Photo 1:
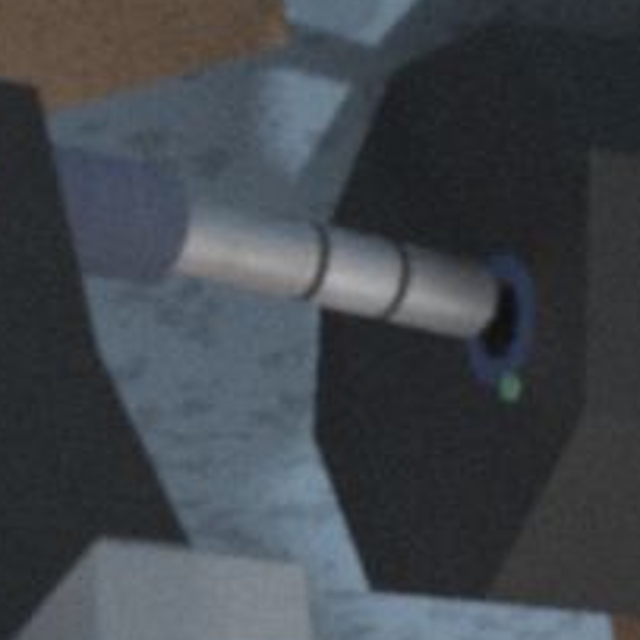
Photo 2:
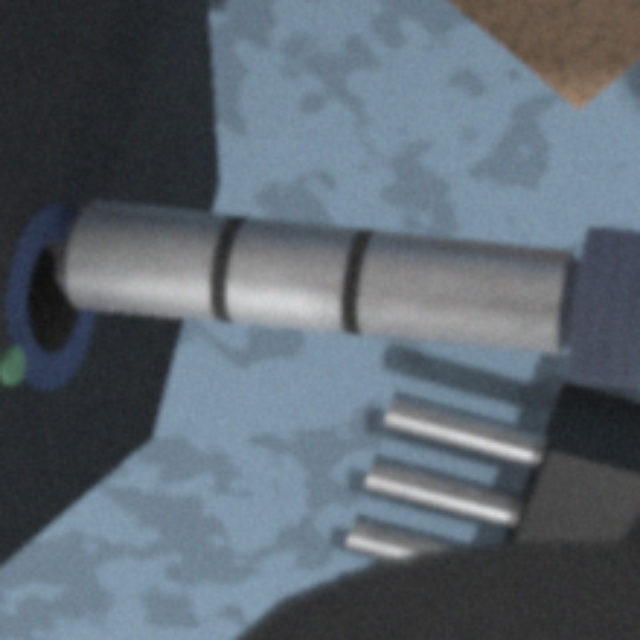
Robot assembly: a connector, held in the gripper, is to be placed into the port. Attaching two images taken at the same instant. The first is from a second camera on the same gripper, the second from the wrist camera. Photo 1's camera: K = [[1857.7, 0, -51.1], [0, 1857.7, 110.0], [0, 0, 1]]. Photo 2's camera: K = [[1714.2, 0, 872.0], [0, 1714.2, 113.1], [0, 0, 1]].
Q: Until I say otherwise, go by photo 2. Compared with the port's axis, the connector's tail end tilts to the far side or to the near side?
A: far side
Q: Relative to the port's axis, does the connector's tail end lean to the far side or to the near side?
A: far side
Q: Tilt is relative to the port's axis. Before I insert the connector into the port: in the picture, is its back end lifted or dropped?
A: Dropped
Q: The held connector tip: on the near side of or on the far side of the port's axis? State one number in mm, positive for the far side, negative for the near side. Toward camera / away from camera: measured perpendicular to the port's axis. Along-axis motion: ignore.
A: +1.1
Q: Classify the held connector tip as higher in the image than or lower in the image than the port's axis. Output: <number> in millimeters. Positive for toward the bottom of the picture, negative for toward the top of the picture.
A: -2.6
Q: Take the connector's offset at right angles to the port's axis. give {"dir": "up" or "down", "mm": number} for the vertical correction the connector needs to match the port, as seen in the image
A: {"dir": "down", "mm": 2.6}
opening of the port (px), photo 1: [498, 319]
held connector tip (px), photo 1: [480, 300]
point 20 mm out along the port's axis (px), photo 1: [271, 289]
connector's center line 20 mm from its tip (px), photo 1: [271, 253]
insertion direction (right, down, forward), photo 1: [0.97, 0.14, 0.20]
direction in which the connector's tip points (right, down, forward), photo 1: [0.93, 0.22, 0.30]
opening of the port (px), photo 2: [54, 296]
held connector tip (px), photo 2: [72, 252]
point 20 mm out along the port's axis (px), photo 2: [395, 296]
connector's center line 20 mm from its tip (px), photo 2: [413, 286]
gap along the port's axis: 0.4 mm
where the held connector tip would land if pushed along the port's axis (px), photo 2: [64, 252]
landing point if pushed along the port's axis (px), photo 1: [485, 301]
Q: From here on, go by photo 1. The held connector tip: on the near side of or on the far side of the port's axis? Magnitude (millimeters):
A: 2.5 mm to the far side
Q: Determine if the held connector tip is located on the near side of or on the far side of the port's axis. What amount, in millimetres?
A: 2.5 mm to the far side
